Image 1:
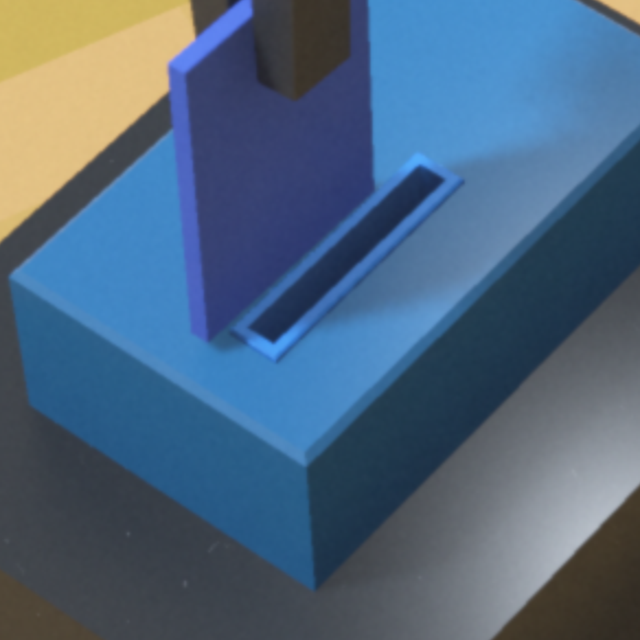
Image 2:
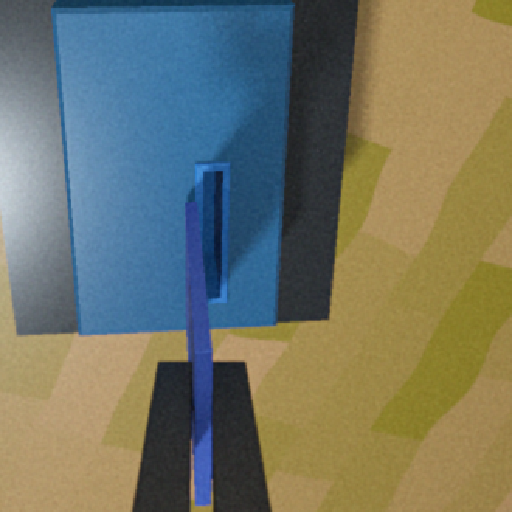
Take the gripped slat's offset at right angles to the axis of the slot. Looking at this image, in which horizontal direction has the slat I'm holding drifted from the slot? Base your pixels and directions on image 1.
To the left.

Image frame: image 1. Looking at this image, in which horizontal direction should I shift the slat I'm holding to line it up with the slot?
To the right.

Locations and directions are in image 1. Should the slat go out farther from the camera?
Yes

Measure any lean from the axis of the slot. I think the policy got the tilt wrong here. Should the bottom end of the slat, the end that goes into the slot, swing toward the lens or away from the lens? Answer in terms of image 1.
away

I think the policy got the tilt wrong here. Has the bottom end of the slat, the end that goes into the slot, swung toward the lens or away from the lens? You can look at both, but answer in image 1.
toward

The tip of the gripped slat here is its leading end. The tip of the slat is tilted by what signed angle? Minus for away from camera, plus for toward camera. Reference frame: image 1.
+2.0°
